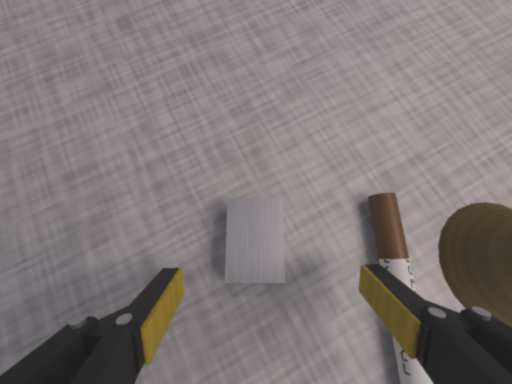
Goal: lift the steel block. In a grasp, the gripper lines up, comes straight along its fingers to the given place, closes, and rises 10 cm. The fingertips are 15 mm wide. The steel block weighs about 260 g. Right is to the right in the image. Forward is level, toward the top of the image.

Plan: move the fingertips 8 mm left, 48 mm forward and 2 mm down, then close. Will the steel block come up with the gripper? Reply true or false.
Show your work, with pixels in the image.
Open fingertips: (178, 190) and (333, 188)
Their height above the table: 26 mm
Way in: clear.
Between the pads: nothing. They close 1 mm short of it.
Answer: false

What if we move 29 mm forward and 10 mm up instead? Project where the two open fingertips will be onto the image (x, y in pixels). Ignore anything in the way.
(182, 220) and (361, 218)

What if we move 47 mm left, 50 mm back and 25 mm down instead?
(106, 369) and (266, 366)

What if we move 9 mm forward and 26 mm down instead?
(197, 260) and (338, 257)

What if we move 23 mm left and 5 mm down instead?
(143, 279) and (312, 276)

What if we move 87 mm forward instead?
(195, 129) and (342, 127)
